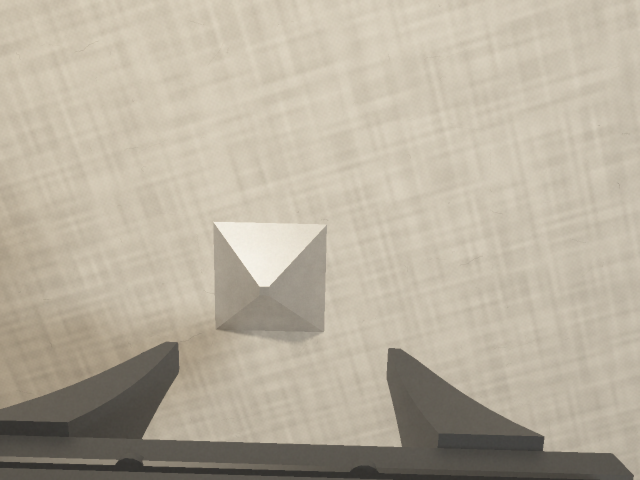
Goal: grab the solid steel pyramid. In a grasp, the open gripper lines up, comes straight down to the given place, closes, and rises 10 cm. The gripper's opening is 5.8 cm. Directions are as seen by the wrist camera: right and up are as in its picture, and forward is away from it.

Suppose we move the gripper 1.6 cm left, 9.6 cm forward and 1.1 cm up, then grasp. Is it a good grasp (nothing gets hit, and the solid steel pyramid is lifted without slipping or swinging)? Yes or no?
No

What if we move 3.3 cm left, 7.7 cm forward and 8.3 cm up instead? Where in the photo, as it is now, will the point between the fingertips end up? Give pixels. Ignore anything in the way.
(223, 129)

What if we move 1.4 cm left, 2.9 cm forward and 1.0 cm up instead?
(248, 308)

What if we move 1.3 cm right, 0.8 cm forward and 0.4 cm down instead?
(328, 366)

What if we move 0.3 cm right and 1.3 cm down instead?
(293, 407)

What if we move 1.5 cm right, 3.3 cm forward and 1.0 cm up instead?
(332, 306)

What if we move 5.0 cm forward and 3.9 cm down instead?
(293, 427)

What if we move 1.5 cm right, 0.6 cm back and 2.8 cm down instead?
(337, 469)
